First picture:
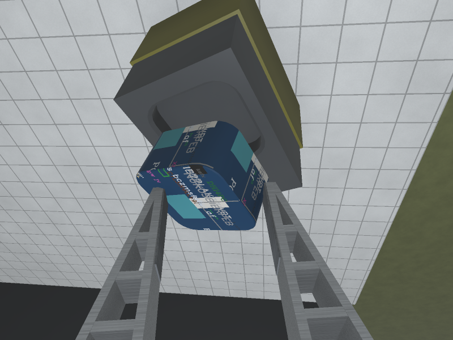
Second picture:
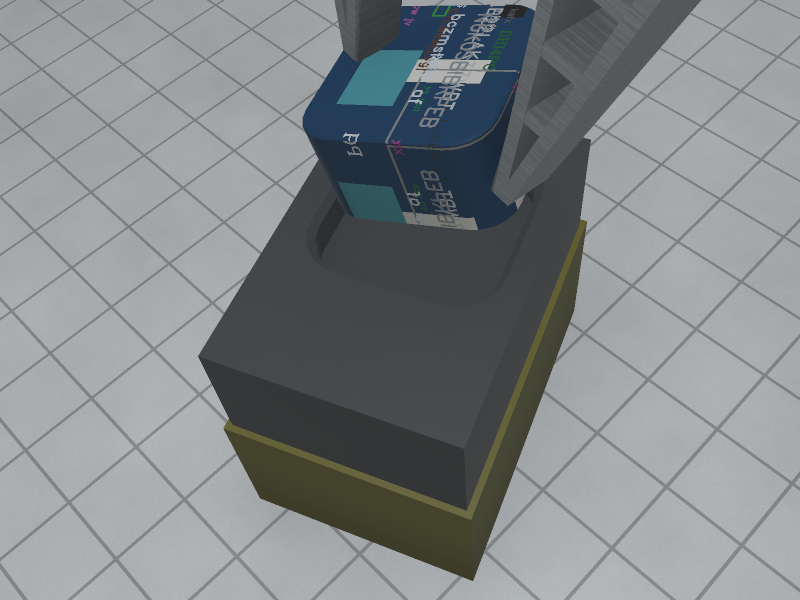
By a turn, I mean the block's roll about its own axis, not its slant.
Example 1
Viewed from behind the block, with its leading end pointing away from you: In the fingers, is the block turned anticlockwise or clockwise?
Anticlockwise
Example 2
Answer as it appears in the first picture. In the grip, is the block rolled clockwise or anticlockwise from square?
Anticlockwise
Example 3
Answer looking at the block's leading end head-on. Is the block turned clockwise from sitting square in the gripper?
Yes
